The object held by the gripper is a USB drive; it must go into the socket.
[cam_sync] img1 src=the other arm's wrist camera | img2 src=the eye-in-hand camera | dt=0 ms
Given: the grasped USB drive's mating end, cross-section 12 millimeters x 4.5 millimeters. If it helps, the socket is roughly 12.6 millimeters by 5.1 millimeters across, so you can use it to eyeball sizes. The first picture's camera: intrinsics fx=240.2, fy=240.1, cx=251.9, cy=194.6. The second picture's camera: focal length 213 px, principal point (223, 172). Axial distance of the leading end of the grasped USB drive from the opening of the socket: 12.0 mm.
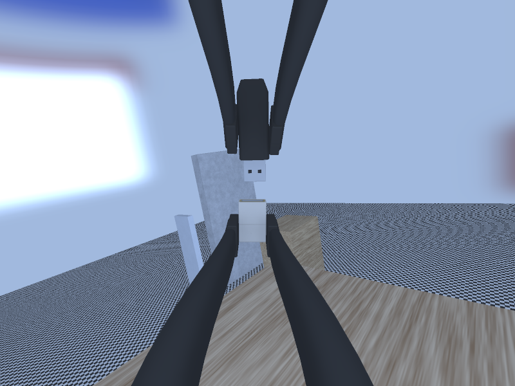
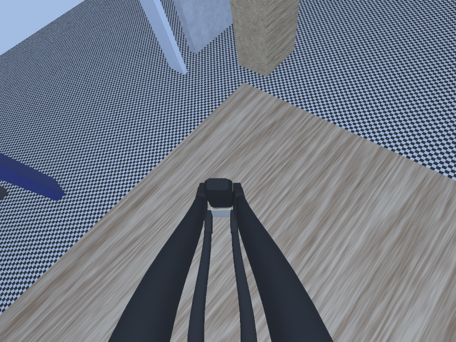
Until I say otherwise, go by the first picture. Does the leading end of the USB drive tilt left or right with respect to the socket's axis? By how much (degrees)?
Right, 2°
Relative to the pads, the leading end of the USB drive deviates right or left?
Right
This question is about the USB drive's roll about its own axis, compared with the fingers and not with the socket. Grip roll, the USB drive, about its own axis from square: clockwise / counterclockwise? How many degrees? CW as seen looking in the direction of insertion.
Clockwise, 2°
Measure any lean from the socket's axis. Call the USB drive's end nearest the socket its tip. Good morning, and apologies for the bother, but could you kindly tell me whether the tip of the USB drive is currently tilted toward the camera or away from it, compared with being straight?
Away
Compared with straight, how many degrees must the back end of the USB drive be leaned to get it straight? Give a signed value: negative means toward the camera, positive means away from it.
+5°
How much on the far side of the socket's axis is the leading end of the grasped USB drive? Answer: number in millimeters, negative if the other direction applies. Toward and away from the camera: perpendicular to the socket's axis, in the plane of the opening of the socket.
-3.3
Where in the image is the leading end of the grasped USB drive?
(255, 180)
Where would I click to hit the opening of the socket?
(252, 200)
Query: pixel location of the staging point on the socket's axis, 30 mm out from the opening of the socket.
(252, 148)
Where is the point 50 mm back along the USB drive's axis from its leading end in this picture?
(252, 83)
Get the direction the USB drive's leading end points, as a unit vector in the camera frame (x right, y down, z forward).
[0.03, 0.96, 0.26]
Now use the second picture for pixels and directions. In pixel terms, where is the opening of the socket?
(220, 205)
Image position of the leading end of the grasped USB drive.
(222, 204)
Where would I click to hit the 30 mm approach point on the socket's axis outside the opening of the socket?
(219, 192)
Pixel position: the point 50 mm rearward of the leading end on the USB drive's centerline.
(217, 184)
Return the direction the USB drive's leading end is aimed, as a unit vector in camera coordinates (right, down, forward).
[0.05, 0.35, 0.93]
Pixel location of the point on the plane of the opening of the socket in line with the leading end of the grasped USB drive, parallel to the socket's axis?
(222, 209)
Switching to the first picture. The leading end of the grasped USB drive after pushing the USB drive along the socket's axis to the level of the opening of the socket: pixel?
(255, 201)
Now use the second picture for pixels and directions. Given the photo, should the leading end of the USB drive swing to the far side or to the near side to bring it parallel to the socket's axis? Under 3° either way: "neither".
Near side
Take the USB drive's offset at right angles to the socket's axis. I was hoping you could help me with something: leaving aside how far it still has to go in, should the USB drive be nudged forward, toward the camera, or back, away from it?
back
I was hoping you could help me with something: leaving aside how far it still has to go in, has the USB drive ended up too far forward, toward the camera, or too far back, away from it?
forward
